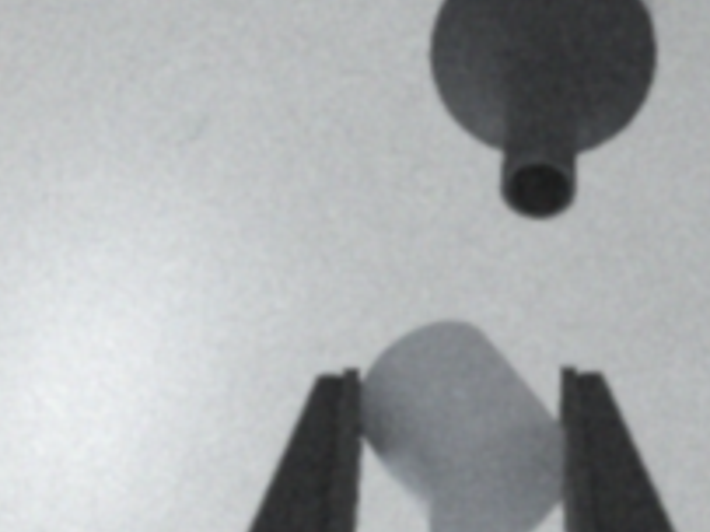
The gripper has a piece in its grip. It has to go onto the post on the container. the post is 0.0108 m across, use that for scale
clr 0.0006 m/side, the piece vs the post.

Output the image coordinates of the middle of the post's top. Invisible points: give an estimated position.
(538, 189)

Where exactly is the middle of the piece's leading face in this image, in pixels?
(424, 383)

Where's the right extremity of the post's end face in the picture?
(577, 192)

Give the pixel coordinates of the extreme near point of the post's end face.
(541, 156)

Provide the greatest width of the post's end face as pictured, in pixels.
78 px

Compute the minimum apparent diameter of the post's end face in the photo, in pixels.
64 px

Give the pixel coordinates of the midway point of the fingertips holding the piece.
(460, 407)

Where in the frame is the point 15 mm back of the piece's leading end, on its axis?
(492, 476)

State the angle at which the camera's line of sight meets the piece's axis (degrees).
49 degrees

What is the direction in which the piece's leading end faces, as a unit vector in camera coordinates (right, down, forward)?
[-0.50, -0.44, 0.75]

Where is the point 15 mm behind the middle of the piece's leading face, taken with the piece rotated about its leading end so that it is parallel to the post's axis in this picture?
(410, 489)

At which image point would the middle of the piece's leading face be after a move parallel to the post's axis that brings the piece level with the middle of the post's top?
(454, 139)

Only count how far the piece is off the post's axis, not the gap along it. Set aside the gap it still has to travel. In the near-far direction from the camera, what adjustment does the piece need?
Move it farther from the camera.

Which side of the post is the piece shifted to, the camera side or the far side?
The camera side, 7.1 mm.

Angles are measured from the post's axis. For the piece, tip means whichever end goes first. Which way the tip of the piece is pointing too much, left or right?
It points too much to the left.

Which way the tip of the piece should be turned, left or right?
It should be turned to the right.

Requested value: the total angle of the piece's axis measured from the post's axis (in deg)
32 degrees
